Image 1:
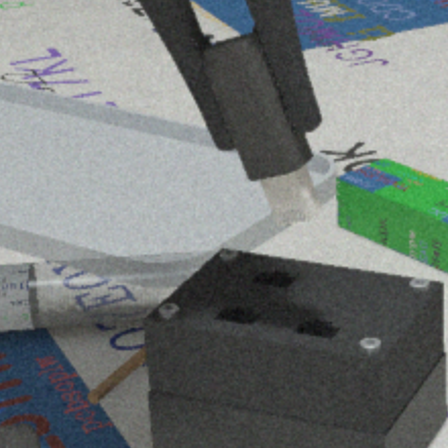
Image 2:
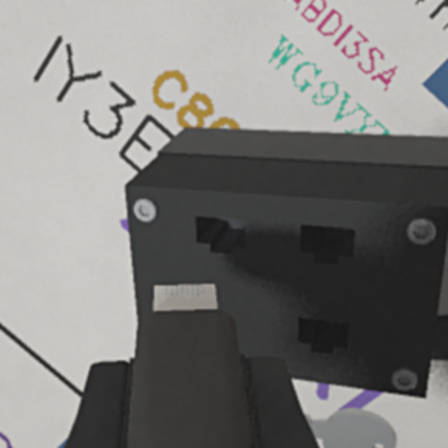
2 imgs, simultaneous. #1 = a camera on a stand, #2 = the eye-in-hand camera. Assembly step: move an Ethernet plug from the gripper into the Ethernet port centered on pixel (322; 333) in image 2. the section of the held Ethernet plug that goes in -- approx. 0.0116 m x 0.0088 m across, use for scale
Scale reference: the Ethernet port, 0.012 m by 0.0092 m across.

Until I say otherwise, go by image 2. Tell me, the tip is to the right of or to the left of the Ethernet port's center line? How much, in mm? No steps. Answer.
Left, 29.7 mm

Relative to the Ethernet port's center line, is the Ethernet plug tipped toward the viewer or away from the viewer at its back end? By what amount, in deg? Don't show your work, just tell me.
Toward, 7°

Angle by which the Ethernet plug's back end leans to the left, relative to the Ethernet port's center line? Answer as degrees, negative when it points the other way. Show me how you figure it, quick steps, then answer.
Tip at (185, 299)
30 mm back along its center line: (188, 389)
If it were straight, that would be at (126, 386)
The difference has a component of 57.1 px to the right
At about 6.17 px/mm, that's 57.1 / 6.17 = 9.3 mm
Its back end leans asin(9.3 / 30) = 18° that way, so its tip points to the left
=> -18

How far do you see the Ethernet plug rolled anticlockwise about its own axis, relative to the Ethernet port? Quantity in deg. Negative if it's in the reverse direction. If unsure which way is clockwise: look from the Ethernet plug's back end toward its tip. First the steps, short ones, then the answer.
Across its tip, its midline runs from (155, 300) to (214, 298)
Matched to the Ethernet port, that would run from (155, 301) to (214, 298)
So it's rolled about 1° clockwise
=> -1

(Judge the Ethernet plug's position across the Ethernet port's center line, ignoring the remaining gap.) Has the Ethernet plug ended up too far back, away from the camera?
No

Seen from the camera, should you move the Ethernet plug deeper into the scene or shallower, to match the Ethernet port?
Deeper

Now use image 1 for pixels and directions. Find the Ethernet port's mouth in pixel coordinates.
(274, 279)

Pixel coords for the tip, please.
(300, 218)

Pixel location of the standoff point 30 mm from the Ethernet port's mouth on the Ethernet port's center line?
(268, 188)

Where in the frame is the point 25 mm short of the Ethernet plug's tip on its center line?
(268, 135)

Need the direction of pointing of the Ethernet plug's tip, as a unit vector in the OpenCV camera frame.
[0.33, 0.91, 0.25]

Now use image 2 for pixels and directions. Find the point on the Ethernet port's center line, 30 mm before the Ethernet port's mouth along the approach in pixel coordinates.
(298, 406)

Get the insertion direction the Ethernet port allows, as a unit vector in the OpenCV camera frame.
[0.34, -0.48, 0.81]

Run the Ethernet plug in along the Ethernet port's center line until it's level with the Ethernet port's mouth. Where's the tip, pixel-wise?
(231, 229)

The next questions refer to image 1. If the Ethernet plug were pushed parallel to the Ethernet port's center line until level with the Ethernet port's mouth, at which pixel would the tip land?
(306, 329)

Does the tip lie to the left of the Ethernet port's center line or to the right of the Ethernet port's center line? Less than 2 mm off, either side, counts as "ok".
Right

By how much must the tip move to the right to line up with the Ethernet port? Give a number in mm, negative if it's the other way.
-8.5
